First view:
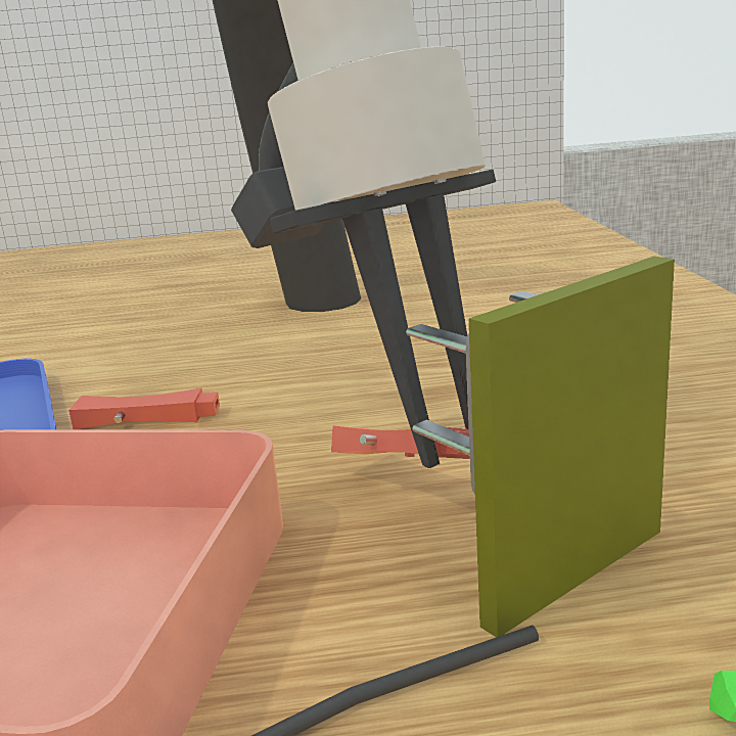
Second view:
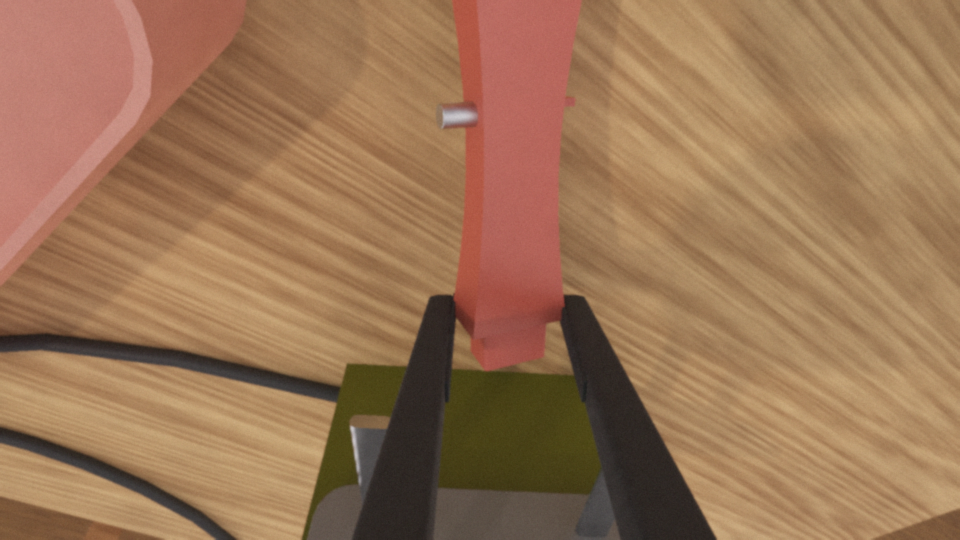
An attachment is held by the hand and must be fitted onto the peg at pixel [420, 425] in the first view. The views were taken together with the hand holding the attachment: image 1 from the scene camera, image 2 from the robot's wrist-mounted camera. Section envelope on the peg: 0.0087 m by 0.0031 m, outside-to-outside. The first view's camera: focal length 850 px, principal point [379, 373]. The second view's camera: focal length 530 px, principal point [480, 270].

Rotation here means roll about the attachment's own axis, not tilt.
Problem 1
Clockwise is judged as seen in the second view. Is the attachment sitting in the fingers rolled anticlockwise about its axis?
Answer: Yes

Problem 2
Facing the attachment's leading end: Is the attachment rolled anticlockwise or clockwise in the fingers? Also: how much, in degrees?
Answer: Clockwise, 23 degrees

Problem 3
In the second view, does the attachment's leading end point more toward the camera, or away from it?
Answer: Away

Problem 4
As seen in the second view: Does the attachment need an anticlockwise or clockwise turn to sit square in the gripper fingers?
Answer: Clockwise
